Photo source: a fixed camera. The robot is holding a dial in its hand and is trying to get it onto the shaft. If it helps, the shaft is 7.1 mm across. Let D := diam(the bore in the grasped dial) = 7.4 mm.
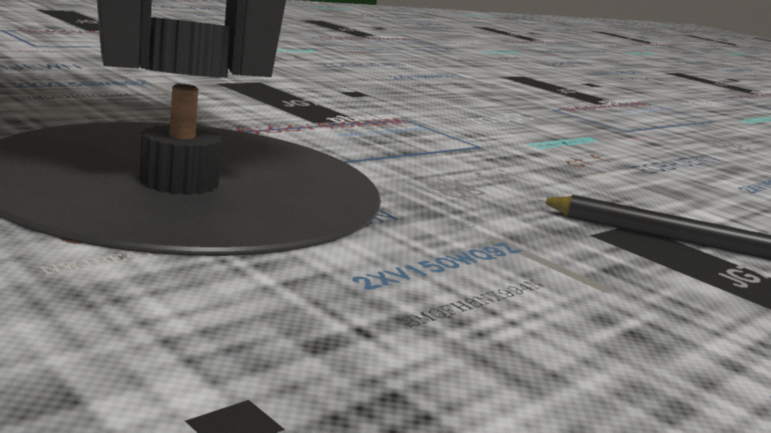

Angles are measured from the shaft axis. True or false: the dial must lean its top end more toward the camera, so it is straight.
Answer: True
